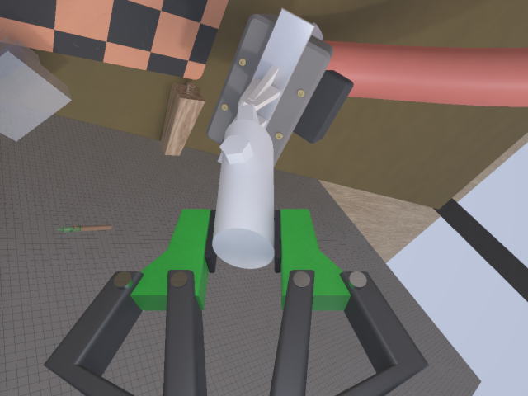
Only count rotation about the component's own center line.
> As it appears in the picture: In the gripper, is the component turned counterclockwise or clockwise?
counterclockwise
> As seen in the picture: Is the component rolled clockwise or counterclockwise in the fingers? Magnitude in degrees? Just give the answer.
11 degrees counterclockwise
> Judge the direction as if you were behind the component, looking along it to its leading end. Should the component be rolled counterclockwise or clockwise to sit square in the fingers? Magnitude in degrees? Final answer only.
11 degrees clockwise
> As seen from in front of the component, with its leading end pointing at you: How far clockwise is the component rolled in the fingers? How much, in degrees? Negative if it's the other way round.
11
